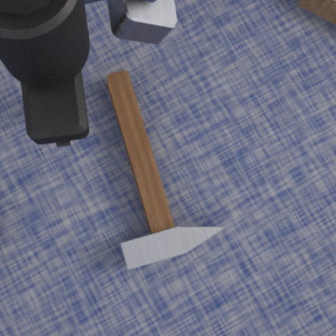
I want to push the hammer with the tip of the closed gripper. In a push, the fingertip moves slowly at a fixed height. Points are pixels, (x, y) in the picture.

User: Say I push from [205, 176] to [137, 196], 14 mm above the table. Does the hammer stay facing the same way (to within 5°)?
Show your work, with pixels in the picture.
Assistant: In the picture, it goes mostly left.
The center of mass is at [160, 234].
The push's line passes above the center of mass.
Pushing left, above the center of mass, turns it counterclockwise.
Answer: No
